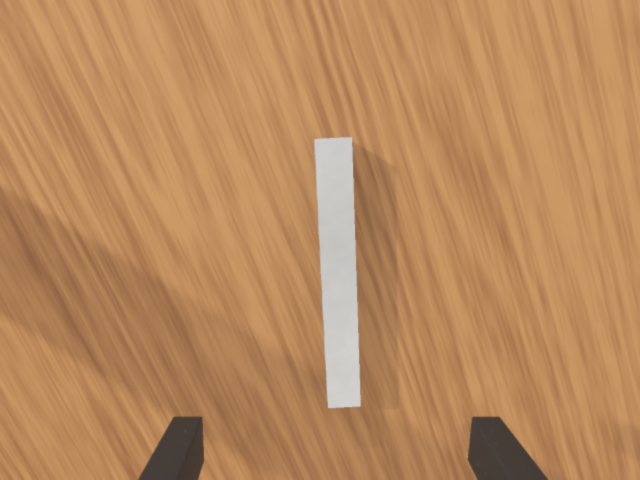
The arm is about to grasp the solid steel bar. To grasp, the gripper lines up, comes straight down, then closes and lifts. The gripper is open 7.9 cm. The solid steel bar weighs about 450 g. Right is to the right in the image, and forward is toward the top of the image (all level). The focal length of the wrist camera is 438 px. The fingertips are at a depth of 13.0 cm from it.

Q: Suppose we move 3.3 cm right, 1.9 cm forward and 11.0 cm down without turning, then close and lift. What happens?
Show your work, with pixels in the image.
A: Open fingertips: (312, 272) and (459, 273)
Their height above the table: 0.8 cm
Way in: clear.
The fingers overlap it by 1.6 cm from their tips.
Width at the pads: 1.7 cm
Once gripped, the pads press on it head-on.
Weight: about 450 g
Center of mass: (337, 274), 0.0 cm horizontally from the middle of where it's gripped
The pads can hold that.
Answer: It's held firmly, and lifts cleanly.

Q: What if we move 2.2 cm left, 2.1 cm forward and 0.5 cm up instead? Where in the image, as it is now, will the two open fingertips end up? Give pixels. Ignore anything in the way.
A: (114, 385) and (403, 386)

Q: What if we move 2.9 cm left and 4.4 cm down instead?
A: (154, 367) and (356, 368)

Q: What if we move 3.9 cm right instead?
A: (337, 437) and (599, 437)

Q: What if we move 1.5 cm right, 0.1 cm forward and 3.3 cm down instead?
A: (265, 376) and (477, 377)

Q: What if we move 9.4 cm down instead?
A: (246, 317) and (402, 318)

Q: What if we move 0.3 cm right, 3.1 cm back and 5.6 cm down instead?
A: (244, 418) and (424, 418)

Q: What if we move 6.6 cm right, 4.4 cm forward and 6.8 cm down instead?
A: (390, 243) and (571, 245)
